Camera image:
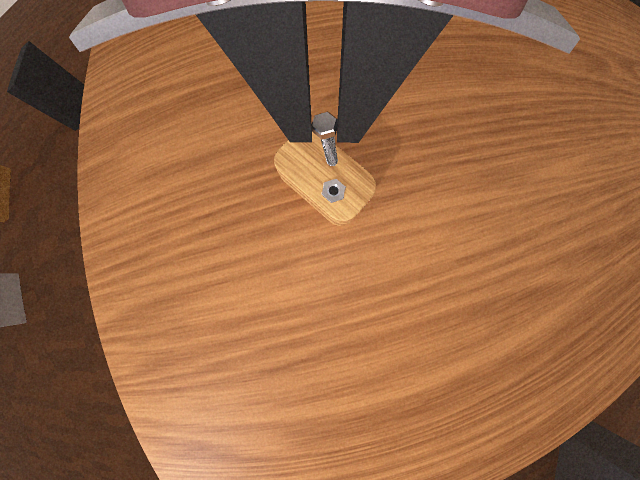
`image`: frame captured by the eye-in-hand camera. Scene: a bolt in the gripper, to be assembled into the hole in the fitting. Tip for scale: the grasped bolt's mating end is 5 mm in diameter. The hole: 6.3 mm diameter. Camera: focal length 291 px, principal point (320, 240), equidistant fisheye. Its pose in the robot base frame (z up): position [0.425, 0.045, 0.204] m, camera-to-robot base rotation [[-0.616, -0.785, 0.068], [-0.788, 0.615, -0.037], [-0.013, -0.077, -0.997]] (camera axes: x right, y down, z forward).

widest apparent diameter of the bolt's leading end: 11 px
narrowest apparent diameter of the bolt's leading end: 10 px
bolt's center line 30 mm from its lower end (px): (326, 130)

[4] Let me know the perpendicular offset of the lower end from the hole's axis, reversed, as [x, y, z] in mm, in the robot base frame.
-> [-0.2, -3.1, 0.0]
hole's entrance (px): (333, 190)
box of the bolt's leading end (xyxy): [326, 156, 337, 166]

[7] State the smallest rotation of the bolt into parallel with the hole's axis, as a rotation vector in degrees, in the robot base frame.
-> [4, -4, 0]

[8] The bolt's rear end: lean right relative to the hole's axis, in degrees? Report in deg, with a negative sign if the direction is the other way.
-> -6

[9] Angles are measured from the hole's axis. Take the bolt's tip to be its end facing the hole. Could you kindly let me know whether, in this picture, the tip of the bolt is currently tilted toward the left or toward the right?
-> The tip is tilted toward the right.
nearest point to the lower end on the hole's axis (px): (338, 157)
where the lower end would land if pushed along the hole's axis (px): (329, 192)
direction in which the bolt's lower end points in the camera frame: [0.11, 0.09, 0.99]
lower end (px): (332, 161)

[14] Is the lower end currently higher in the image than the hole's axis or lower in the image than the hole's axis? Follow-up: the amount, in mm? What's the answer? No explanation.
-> lower, 1.8 mm

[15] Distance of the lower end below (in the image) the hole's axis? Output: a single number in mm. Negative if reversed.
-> 1.8

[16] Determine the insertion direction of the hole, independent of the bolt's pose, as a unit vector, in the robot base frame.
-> [0.00, 0.00, -1.00]
